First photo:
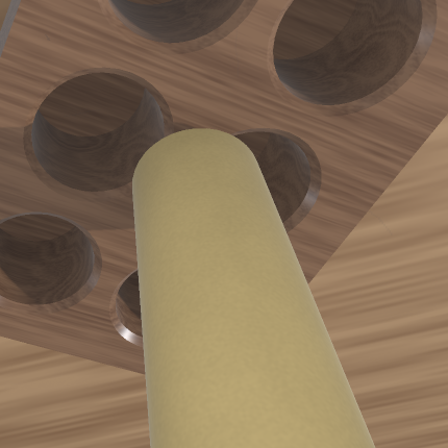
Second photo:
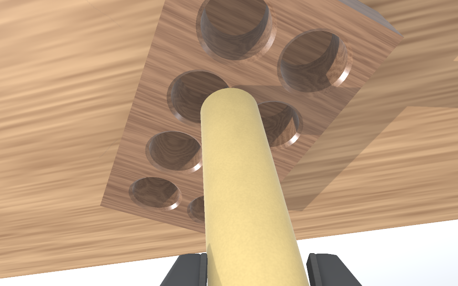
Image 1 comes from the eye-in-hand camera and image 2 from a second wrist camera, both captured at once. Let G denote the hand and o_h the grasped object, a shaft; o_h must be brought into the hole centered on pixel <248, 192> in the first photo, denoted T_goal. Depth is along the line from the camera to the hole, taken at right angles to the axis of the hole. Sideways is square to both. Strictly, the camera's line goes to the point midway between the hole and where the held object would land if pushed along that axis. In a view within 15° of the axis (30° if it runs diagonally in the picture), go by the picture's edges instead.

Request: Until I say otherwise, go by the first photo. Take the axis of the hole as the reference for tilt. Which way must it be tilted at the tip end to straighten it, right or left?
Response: left
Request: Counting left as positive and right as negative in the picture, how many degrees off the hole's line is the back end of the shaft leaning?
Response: 5.0°
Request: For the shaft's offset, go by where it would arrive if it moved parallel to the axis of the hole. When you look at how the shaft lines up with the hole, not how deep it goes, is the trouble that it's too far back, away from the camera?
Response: No
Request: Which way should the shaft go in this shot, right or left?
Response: It should go right.
